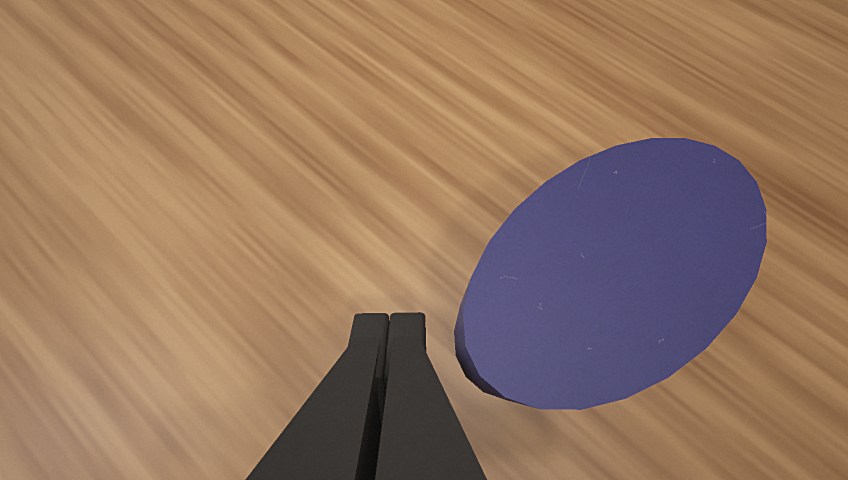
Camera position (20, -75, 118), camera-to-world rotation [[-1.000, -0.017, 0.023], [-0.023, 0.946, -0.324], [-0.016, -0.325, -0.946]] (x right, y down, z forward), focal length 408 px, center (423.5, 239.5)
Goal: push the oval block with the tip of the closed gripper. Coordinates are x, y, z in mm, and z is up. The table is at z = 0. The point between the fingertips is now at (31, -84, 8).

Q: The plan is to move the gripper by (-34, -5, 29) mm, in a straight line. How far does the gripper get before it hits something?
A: About 9 mm
